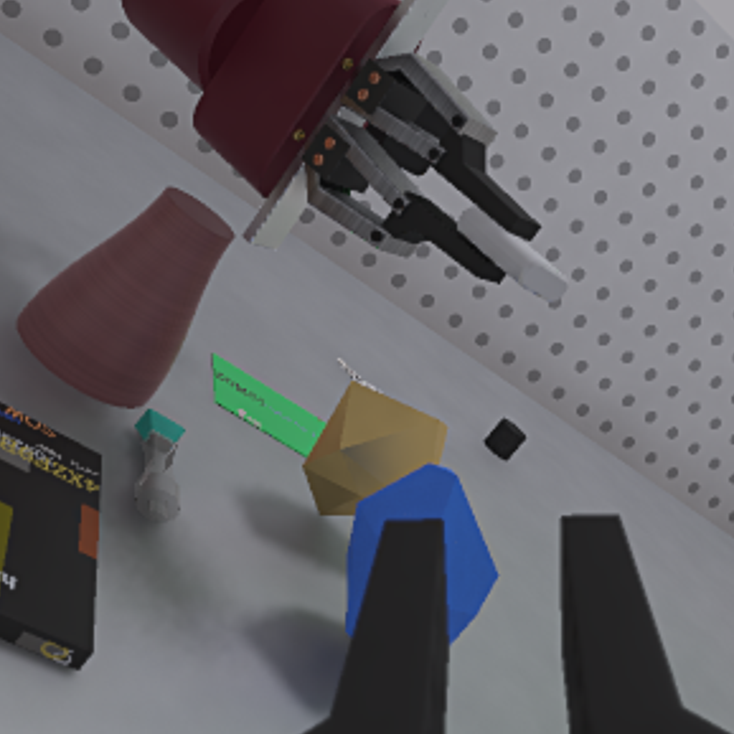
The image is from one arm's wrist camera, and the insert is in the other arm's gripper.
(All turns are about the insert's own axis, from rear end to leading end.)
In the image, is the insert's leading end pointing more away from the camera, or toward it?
Toward
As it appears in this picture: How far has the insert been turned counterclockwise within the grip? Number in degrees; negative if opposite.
-6
